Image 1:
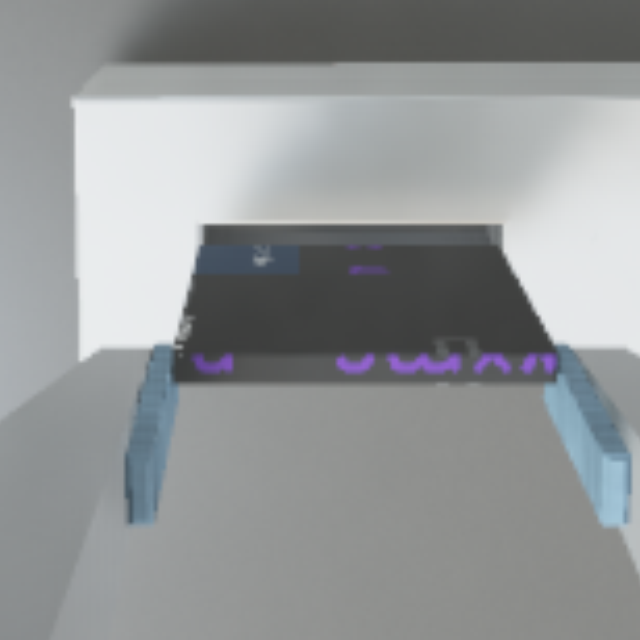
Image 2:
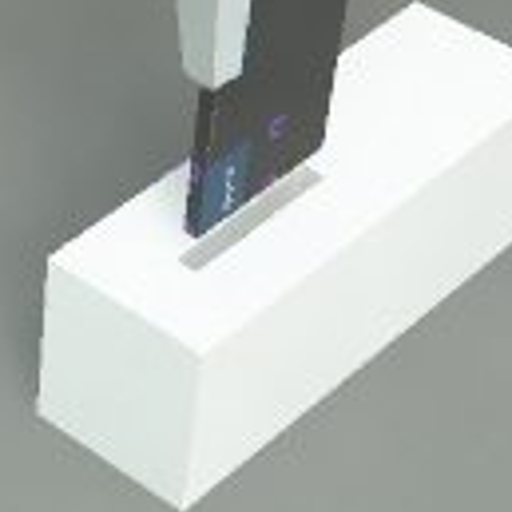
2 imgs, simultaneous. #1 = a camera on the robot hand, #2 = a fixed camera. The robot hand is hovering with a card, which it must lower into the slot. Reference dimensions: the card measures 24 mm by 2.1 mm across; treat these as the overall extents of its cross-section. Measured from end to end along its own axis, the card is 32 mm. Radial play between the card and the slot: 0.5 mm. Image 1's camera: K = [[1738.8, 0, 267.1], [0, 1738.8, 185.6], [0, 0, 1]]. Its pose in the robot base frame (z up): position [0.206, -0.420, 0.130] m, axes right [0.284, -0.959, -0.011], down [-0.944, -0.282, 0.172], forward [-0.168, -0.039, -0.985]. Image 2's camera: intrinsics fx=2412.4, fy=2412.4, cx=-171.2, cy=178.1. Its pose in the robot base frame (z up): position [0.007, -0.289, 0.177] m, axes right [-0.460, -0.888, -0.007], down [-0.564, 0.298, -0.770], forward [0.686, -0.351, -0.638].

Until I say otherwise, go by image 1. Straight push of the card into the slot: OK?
Yes. It's lined up and straight, so guide it straight in.
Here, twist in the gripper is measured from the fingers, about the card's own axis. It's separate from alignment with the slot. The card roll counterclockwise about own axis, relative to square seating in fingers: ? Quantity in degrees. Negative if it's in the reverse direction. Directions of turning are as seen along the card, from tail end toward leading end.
0
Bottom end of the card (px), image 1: (348, 256)
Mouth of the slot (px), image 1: (352, 244)
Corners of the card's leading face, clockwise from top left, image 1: (199, 244), (499, 243), (498, 269), (199, 269)
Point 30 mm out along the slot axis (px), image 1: (369, 337)
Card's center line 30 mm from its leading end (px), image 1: (363, 359)
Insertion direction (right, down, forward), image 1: [0.01, -0.17, 0.99]
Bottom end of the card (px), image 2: (254, 189)
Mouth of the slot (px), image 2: (252, 215)
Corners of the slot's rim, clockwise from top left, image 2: (174, 257), (305, 162), (326, 174), (195, 270)
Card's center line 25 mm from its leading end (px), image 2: (278, 19)
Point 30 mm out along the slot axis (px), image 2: (280, 11)
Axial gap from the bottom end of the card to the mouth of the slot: 4.3 mm
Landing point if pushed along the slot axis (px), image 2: (250, 217)
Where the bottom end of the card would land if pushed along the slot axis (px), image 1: (347, 245)
